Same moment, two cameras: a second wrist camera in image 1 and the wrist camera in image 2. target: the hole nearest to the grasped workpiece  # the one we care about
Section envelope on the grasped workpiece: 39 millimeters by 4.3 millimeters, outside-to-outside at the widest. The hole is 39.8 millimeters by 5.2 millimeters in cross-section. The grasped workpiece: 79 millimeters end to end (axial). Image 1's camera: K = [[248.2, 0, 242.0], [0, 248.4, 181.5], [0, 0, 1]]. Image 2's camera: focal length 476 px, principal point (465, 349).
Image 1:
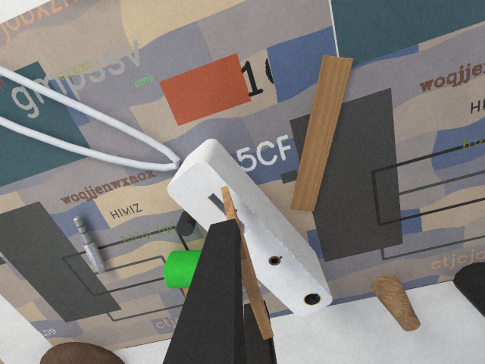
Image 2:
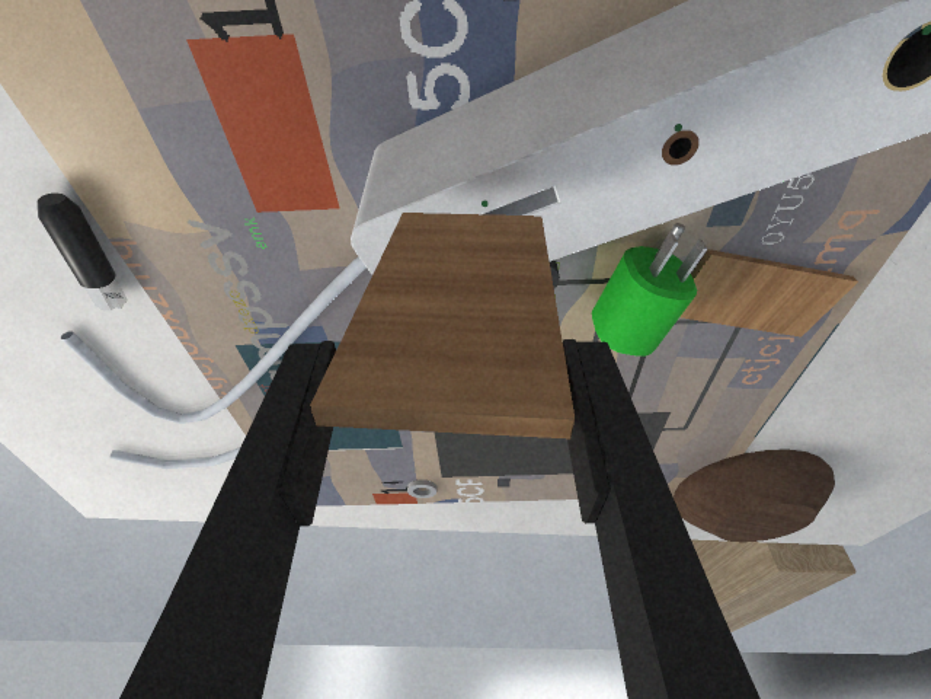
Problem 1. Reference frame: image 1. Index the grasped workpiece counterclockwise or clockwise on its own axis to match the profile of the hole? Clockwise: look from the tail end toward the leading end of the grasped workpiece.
Counterclockwise

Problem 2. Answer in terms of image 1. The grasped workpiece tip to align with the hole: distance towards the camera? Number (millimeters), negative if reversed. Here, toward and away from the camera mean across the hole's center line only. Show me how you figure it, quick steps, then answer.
Image 1: leading end at (232, 212), hole at (229, 214)
Image 2: leading end at (471, 221), hole at (492, 219)
Let g be the gap along the axis, d the offset away from image 1's camera, and s the offset to the right in image 1
s ≈ 2.1 mm
In image 1 it looks -1.9 mm out along the axis: 0.54 g + 0.84 d - 0.01 s = -1.9
In image 2 it looks -5.8 mm across the axis (right is positive): 0.88 d + 0.48 s = -5.8
Solving: g = 8.6 mm, d = -7.7 mm
Answer: -7.7

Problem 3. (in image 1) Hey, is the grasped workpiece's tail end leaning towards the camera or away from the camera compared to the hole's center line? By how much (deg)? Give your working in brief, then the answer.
Leading end at (232, 212)
50 mm back along its center line: (244, 255)
If it were straight, that would be at (227, 266)
The difference has a component of 11.1 px towards the camera
At about 1.59 px/mm, that's 11.1 / 1.59 = 7.0 mm
Its tail end leans asin(7.0 / 50) = 8° that way, so its leading end points away from the camera
Answer: Towards, 8 deg

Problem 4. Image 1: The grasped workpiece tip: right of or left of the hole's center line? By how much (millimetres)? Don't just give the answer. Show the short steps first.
Leading end at (232, 212), hole at (229, 214)
Gap along the axis ≈ 8.6 mm
Pushed straight in, it lands at (233, 205)
Its miss has a component of 3.0 px right
Scale that way ≈ 1.41 px/mm
Offset = 3.0 / 1.41 = 2.1 mm
Answer: Right, 2.1 mm

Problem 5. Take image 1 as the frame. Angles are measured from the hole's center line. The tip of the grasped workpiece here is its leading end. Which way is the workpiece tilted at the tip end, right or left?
Left

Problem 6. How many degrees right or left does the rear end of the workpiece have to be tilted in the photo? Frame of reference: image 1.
8° left.
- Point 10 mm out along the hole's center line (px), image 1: (228, 222)
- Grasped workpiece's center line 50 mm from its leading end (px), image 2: (457, 316)
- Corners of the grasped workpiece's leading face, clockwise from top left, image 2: (402, 212), (541, 215), (540, 230), (404, 226)
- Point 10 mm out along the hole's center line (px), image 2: (493, 238)
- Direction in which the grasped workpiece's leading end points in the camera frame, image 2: [0.07, -0.59, 0.80]
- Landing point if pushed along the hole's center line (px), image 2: (471, 205)
